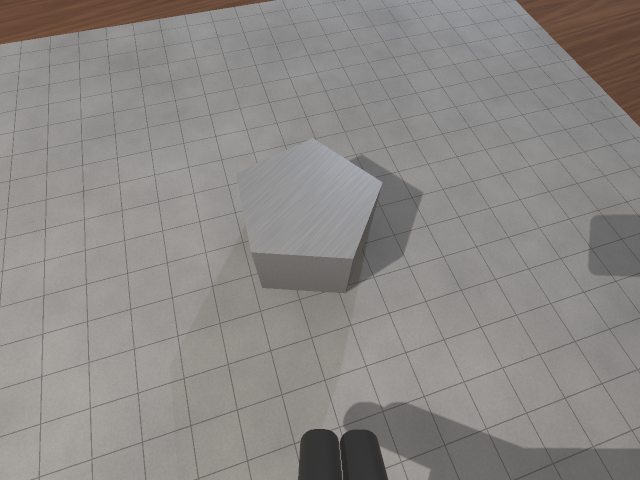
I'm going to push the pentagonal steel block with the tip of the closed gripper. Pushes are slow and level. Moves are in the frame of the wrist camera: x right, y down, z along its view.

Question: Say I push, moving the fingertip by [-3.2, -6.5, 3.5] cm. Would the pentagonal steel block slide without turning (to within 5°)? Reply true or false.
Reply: false
